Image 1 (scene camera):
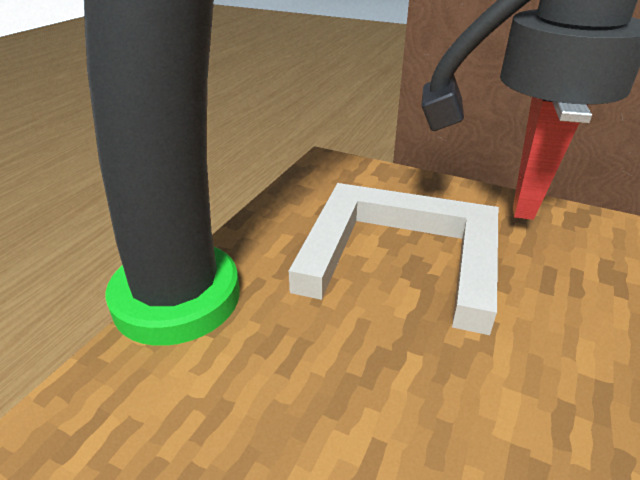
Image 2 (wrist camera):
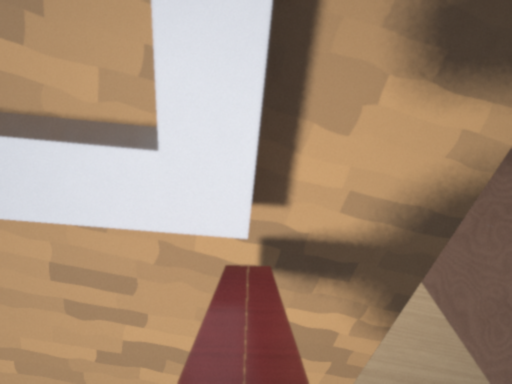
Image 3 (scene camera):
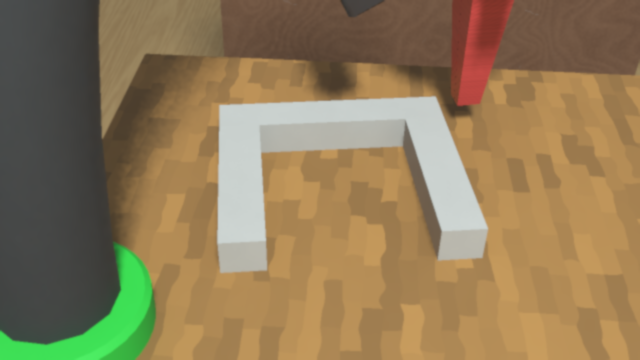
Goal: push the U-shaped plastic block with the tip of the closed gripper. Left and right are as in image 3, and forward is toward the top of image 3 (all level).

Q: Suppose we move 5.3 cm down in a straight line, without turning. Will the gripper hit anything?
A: Yes.
